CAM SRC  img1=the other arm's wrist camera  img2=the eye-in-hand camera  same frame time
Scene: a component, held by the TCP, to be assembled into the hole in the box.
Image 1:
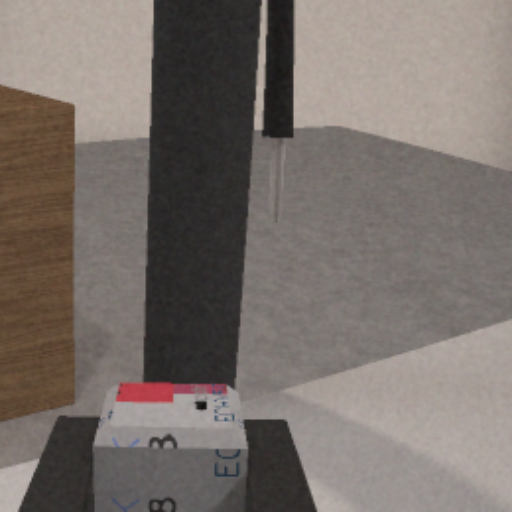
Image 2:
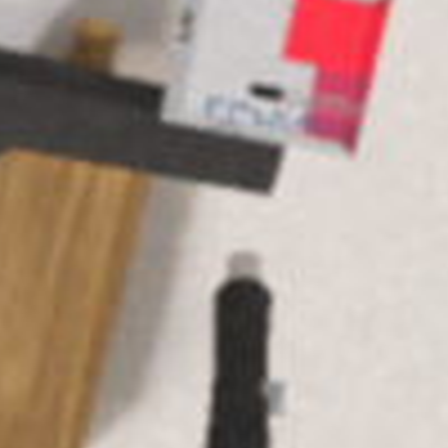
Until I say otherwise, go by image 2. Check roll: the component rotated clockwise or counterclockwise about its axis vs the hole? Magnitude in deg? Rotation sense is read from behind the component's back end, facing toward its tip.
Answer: Hard to tell from this view: somewhere between 13° clockwise and 19° counterclockwise. I'd look again from closer, or from another side.
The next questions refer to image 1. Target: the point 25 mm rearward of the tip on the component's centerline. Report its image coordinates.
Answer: (279, 51)
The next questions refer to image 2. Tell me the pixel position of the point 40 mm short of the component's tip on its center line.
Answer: (239, 411)
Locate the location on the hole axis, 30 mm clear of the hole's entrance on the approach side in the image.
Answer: (265, 168)
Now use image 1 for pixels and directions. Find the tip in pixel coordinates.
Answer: (275, 221)
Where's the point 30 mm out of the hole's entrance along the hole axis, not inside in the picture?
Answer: (205, 212)
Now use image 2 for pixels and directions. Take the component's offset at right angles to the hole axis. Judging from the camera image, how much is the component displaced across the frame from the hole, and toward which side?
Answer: 2 mm toward the left
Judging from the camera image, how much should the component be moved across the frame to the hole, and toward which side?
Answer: 2 mm toward the right
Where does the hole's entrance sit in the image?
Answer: (266, 92)
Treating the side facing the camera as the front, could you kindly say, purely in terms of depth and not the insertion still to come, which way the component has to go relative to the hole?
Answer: Toward the front
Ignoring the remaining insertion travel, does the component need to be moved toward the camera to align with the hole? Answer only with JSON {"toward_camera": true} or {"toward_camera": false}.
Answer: {"toward_camera": true}
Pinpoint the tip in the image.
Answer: (244, 254)
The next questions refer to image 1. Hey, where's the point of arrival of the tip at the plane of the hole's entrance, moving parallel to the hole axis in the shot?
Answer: (267, 406)
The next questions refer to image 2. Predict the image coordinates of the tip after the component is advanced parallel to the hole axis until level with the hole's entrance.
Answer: (248, 172)
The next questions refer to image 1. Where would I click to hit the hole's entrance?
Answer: (201, 405)
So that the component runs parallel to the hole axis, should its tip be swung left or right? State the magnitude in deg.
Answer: 0°
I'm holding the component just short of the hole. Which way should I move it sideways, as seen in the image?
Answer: Left.
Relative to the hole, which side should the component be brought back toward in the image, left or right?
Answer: Left
